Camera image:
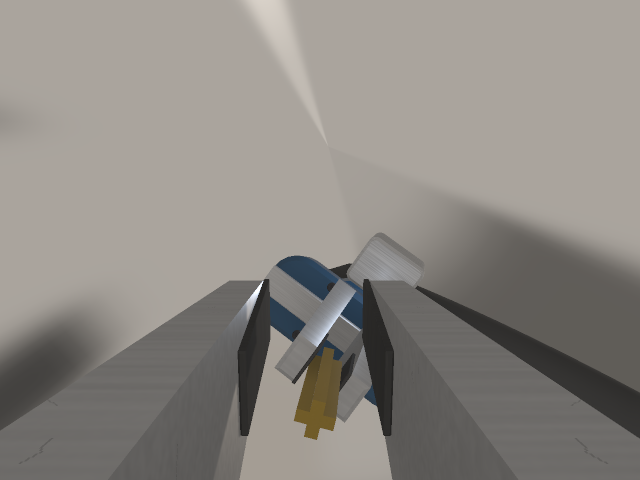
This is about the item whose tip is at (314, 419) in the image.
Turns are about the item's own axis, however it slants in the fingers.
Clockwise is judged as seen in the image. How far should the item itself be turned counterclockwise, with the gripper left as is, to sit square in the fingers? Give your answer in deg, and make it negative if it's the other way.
-22
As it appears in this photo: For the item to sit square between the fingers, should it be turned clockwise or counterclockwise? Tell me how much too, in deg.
22° clockwise
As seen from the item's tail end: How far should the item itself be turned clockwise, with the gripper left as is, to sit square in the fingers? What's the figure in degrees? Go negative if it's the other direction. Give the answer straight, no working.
-22
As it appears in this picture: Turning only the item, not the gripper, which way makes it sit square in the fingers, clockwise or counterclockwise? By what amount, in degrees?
22° clockwise
